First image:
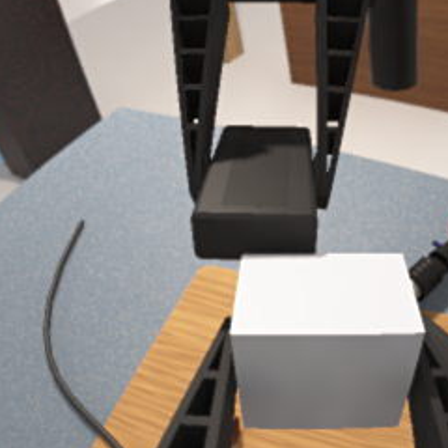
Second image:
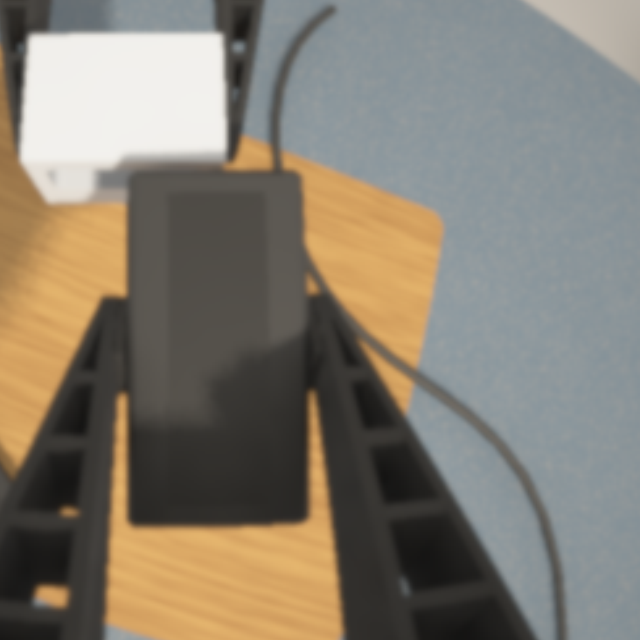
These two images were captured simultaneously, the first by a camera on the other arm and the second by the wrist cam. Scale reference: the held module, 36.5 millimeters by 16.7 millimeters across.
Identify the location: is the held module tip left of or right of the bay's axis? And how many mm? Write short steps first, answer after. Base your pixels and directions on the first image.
Leading end at (253, 240), bay at (320, 294)
Gap along the axis ≈ 4.4 mm
Pushed straight in, it lands at (252, 249)
Its miss has a component of 68.9 px left
Scale that way ≈ 3.46 px/mm
Offset = 68.9 / 3.46 = 19.9 mm
=> 19.9 mm left

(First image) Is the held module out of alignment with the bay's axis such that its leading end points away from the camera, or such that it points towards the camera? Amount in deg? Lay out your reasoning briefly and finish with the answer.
Leading end at (253, 240)
50 mm back along its center line: (263, 165)
If it were straight, that would be at (263, 165)
The difference has a component of 0.0 px away from the camera
At about 2.38 px/mm, that's 0.0 / 2.38 = 0.0 mm
Its rear end leans asin(0.0 / 50) = 0° that way
=> 0°

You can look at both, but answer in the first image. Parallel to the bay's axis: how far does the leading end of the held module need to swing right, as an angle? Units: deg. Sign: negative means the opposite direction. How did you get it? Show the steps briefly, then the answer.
Leading end at (253, 240)
50 mm back along its center line: (263, 165)
If it were straight, that would be at (263, 165)
The difference has a component of 0.0 px left
At about 2.64 px/mm, that's 0.0 / 2.64 = 0.0 mm
Its rear end leans asin(0.0 / 50) = 0° that way
=> 0

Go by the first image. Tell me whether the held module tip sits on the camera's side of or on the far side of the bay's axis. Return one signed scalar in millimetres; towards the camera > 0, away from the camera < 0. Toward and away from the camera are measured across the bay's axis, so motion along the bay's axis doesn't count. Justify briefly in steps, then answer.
The first image: leading end at (253, 240), bay at (320, 294)
The second image: leading end at (213, 179), bay at (126, 179)
Let g be the gap along the axis, d the offset away from the first image's camera, and s the offset to the right in the first image
s ≈ -19.9 mm
In the first image it looks 16.6 mm out along the axis: 0.66 g - 0.75 d - 0.08 s = 16.6
In the second image it looks -0.4 mm out along the axis: 0.96 g + 0.27 d + 0.02 s = -0.4
Solving: g = 4.5 mm, d = -16.0 mm
=> 16.0

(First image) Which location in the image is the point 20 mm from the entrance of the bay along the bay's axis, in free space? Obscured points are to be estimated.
(317, 255)

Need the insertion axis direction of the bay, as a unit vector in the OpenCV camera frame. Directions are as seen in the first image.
[-0.02, 0.57, -0.82]

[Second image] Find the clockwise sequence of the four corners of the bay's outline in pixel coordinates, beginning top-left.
(44, 169), (206, 169), (201, 189), (55, 188)

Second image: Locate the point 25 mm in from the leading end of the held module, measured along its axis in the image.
(215, 295)

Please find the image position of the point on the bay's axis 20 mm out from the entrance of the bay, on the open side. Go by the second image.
(125, 262)

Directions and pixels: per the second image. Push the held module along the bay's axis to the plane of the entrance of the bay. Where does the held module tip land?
(213, 159)

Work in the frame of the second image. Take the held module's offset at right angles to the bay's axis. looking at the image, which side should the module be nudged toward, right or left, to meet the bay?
left
